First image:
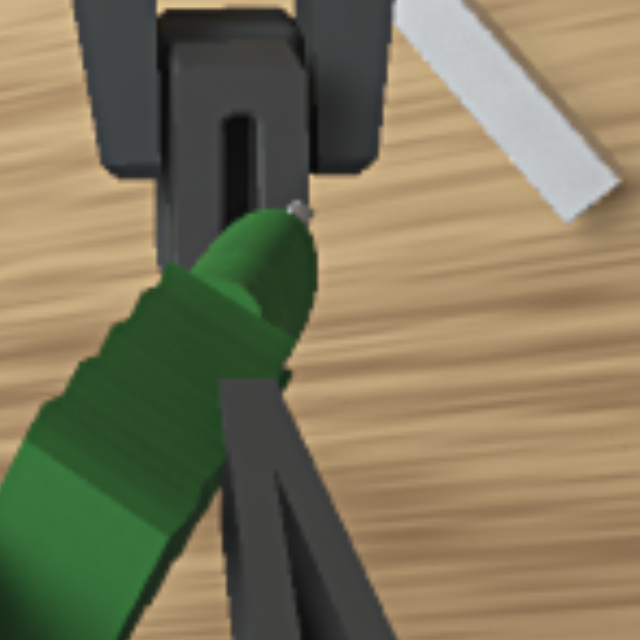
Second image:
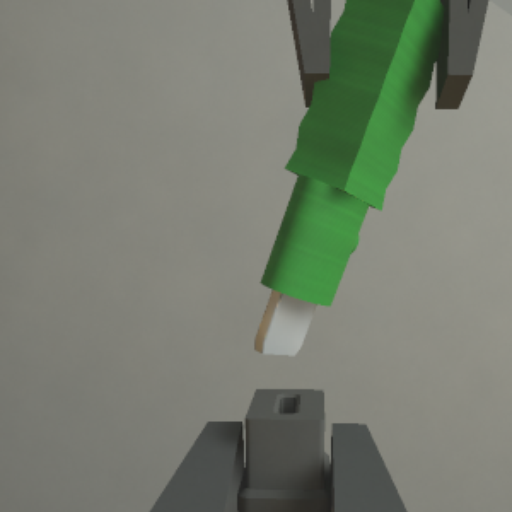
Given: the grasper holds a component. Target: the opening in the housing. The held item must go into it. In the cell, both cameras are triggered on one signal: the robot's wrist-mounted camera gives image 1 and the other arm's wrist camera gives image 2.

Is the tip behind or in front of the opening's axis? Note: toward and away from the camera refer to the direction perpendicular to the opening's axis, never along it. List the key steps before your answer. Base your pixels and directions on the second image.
The second image: tip at [275, 352], opening at [287, 403]
The first image: tip at [276, 262], opening at [242, 194]
Let g be the gap along the axis, d the offset away from the second image's camera, and s the offset to the right in the second image
s ≈ -2.4 mm
In the second image it looks 9.5 mm out along the axis: 0.98 g + 0.21 d = 9.5
In the first image it looks 7.2 mm out along the axis: 0.31 g + 0.93 d - 0.21 s = 7.2
Solving: g = 8.8 mm, d = 4.3 mm
=> behind
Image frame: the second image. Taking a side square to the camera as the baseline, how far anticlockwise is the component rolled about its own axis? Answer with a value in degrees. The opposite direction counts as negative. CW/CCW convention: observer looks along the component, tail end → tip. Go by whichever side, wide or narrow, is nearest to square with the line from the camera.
-28
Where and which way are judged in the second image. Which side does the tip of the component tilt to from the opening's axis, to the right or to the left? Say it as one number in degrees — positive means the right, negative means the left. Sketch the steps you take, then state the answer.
Tip at [275, 352]
50 mm back along its center line: [375, 79]
If it were straight, that would be at [276, 59]
The difference has a component of 99.8 px to the right
At about 5.85 px/mm, that's 99.8 / 5.85 = 17.1 mm
Its tail end leans asin(17.1 / 50) = 20° that way, so its tip points to the left
=> -20
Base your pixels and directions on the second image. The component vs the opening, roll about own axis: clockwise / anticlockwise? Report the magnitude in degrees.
clockwise, 28°
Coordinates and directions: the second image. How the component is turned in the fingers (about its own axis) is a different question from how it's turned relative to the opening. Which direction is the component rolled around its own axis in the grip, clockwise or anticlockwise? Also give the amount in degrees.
clockwise, 28°
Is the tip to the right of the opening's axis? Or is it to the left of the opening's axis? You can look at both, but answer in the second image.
left
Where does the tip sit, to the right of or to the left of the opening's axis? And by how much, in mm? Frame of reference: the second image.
left, 2.4 mm
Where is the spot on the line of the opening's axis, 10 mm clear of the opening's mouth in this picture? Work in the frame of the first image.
[251, 225]
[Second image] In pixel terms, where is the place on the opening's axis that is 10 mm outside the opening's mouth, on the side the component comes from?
[288, 349]
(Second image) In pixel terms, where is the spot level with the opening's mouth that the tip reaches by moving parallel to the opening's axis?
[275, 398]
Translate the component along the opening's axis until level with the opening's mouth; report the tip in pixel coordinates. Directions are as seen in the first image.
[267, 233]
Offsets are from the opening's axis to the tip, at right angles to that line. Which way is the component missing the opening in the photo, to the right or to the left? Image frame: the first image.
It's missing it to the right.
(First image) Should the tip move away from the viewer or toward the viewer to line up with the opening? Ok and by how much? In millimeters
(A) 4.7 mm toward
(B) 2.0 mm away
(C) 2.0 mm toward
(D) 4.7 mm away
A
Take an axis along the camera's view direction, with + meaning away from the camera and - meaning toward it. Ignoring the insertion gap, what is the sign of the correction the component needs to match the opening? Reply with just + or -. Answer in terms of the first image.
-
